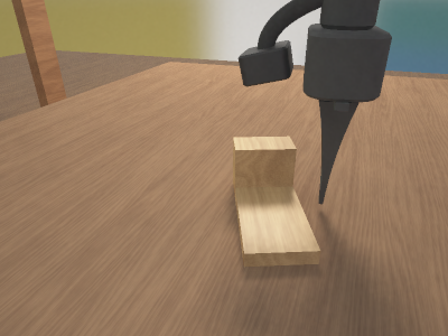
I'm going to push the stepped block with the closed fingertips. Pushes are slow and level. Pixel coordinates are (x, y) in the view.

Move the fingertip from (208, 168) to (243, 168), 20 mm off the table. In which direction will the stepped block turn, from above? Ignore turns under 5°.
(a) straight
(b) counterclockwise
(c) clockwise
c
